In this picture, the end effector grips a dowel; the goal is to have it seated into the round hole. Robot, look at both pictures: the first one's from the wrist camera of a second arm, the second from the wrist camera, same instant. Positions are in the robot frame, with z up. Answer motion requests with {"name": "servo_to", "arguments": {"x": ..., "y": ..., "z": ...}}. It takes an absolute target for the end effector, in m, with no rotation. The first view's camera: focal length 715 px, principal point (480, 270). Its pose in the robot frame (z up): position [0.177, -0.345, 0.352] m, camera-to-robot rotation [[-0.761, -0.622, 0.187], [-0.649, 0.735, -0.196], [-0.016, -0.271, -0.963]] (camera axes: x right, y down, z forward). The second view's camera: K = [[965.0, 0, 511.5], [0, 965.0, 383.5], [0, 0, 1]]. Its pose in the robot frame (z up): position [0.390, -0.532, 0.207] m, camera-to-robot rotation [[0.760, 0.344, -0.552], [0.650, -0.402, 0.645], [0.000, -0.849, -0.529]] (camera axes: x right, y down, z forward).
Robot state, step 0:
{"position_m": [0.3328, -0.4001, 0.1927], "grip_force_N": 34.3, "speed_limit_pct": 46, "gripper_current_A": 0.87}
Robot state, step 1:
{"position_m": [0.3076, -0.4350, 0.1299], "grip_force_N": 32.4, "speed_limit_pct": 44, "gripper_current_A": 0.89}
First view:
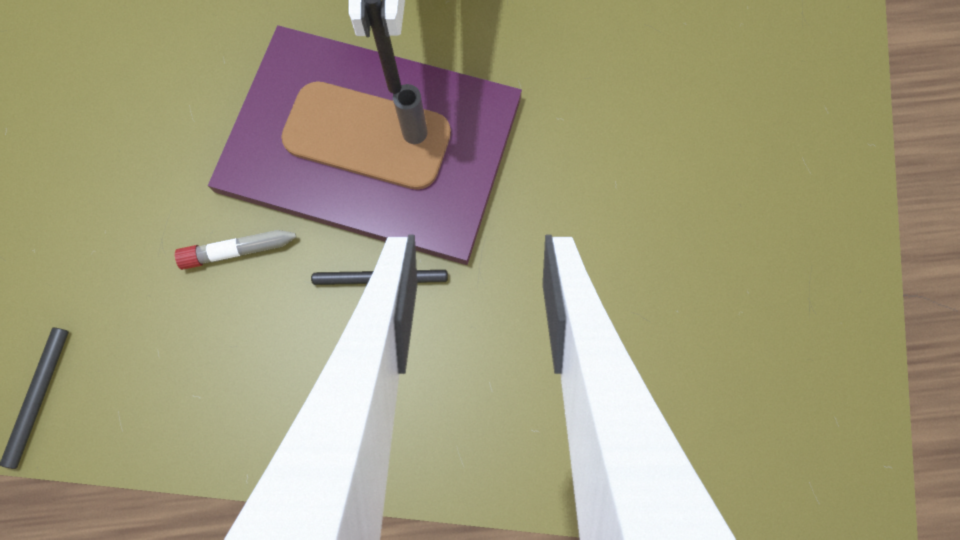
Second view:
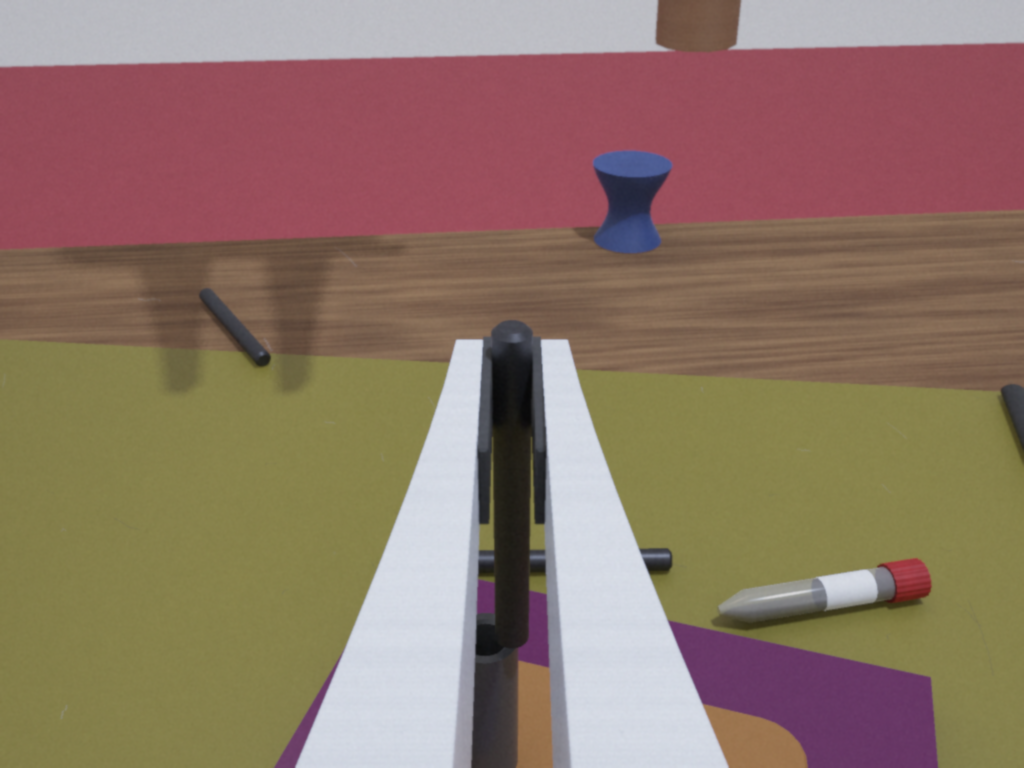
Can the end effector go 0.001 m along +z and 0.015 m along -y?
{"name": "servo_to", "arguments": {"x": 0.3076, "y": -0.4500, "z": 0.1309}}

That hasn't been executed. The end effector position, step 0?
[0.3328, -0.4001, 0.1927]

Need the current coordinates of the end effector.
[0.3076, -0.4350, 0.1299]

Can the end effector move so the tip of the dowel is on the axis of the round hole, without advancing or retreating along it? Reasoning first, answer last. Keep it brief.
Now at [0.3076, -0.4350, 0.1299]
Move by [-0.0054, -0.0012, 0.0000]
x: 0.3076 - 0.0054 = 0.3022
y: -0.4350 - 0.0012 = -0.4362
z: 0.1299 + 0.0000 = 0.1299
Final answer: {"name": "servo_to", "arguments": {"x": 0.3022, "y": -0.4362, "z": 0.1299}}
